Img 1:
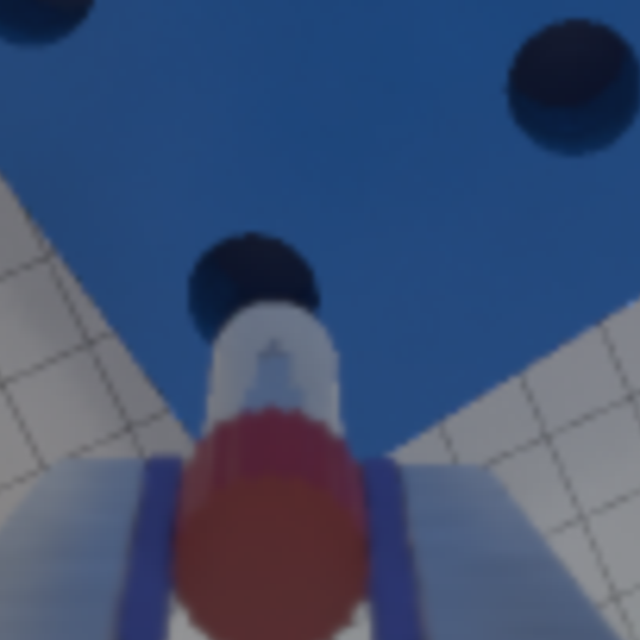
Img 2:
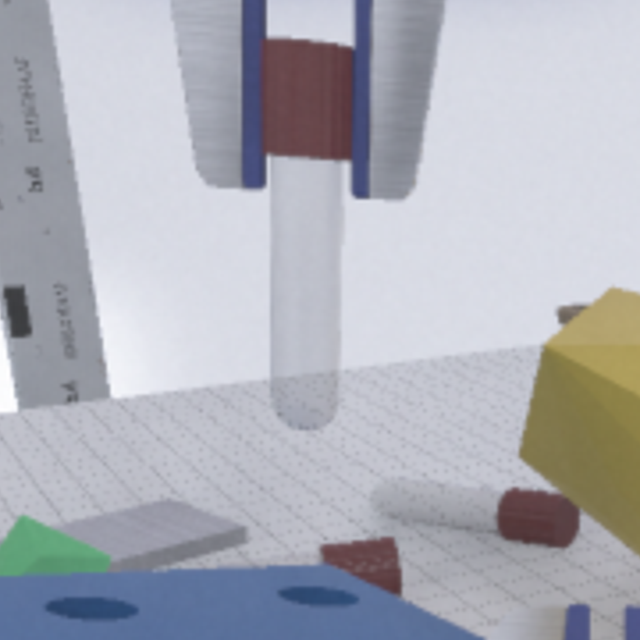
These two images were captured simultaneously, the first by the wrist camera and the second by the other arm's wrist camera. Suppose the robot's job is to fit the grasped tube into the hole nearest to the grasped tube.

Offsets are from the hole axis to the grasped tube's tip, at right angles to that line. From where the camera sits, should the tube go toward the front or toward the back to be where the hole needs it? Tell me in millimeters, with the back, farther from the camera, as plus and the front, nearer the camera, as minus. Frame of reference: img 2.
+2.0 mm
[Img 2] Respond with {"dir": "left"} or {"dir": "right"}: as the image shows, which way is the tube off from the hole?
{"dir": "left"}
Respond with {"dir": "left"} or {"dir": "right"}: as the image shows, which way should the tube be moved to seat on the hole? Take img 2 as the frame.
{"dir": "right"}
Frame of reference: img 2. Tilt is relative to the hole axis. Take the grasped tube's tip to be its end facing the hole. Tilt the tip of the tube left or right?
Left
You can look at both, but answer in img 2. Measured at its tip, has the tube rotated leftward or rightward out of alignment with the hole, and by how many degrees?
Rightward, 4°
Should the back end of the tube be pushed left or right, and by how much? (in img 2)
Right, 4°
